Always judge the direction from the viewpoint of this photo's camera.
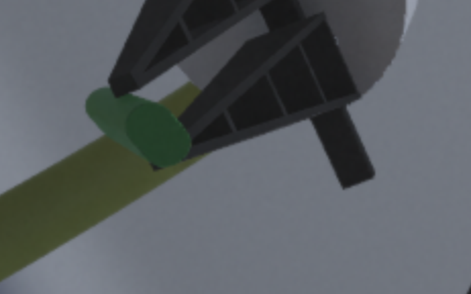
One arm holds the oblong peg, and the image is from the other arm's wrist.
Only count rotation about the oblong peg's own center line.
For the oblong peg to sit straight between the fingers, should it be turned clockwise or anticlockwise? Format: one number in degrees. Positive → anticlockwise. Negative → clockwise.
-12.8
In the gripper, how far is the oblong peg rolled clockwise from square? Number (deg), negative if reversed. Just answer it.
-12.8
